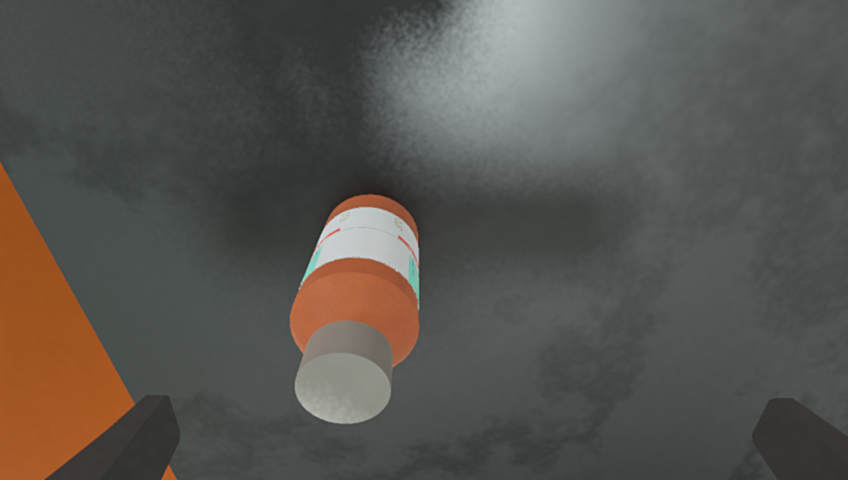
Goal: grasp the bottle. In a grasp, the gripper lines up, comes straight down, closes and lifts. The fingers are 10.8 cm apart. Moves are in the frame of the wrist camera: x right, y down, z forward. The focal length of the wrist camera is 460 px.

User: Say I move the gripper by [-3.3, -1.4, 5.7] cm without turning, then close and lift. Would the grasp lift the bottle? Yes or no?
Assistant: No

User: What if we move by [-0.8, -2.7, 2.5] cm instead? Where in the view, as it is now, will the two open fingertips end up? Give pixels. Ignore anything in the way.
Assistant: [200, 259] and [652, 264]

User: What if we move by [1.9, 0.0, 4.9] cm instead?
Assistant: [332, 349] and [701, 352]

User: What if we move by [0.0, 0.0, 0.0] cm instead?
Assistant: [175, 413] and [760, 415]

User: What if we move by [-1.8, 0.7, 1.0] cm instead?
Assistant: [114, 427] and [639, 429]

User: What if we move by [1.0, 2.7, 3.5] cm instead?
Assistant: [285, 467] and [699, 468]

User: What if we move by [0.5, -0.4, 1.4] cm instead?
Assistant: [235, 369] and [736, 372]
